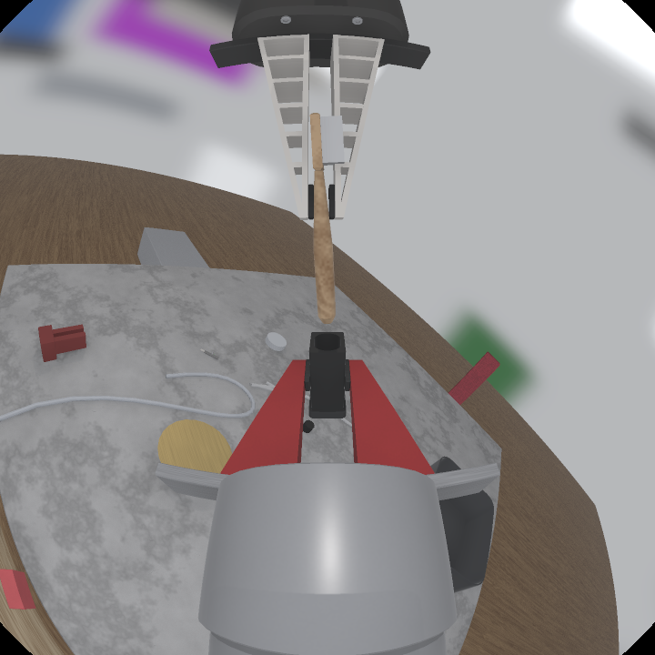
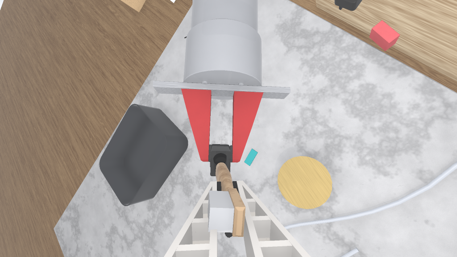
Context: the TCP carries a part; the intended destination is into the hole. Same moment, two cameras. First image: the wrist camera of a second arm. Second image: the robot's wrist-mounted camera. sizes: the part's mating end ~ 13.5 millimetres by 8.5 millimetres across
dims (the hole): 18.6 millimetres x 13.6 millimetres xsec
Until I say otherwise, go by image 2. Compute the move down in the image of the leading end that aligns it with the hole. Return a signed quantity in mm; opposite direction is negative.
-3.0

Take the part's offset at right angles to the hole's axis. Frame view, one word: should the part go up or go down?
up

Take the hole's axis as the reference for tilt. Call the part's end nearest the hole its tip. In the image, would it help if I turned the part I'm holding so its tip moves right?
Yes

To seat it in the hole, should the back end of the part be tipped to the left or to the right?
left

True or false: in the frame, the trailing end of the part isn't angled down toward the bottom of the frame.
True

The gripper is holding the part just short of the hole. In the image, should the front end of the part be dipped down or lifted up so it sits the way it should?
up

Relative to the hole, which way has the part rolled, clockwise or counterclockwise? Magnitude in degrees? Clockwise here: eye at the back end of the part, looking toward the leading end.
clockwise, 2°
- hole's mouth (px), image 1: (327, 341)
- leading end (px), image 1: (327, 320)
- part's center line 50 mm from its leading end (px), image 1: (321, 216)
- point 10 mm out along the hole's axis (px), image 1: (327, 323)
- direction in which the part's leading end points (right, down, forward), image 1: [0.05, 0.89, 0.44]
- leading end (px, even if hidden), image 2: (220, 169)
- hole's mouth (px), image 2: (220, 163)
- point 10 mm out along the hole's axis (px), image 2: (220, 166)
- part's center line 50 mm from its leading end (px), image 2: (226, 186)
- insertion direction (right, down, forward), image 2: [-0.06, -0.03, 1.00]
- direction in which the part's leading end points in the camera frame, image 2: [-0.11, 0.00, 0.99]
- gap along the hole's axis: 10.2 mm
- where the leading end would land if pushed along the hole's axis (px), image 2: (220, 167)
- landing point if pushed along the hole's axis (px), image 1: (327, 338)

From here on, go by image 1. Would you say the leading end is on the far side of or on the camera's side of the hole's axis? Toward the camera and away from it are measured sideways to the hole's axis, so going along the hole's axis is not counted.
far side

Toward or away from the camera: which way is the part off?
Away from the camera

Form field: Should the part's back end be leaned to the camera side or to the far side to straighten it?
The back end should be leaned 2° to the far side.
